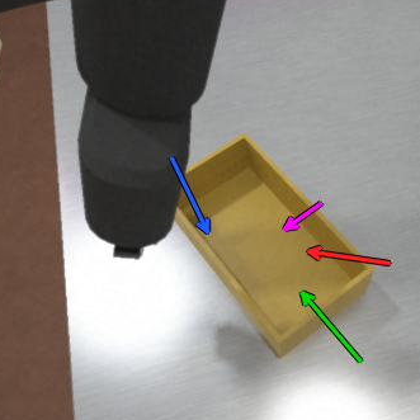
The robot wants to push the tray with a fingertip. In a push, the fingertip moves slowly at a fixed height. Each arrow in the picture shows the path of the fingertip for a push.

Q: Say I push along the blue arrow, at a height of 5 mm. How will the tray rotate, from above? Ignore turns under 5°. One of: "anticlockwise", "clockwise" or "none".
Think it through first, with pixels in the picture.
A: The push goes from [172, 158] to [207, 231].
In the picture, it goes mostly down.
The center of mass is at [263, 243]. Projected to the push's height, it's at [264, 248].
The push's line passes left of the center of mass.
Pushing down, left of the center of mass, turns it counterclockwise.
Answer: anticlockwise
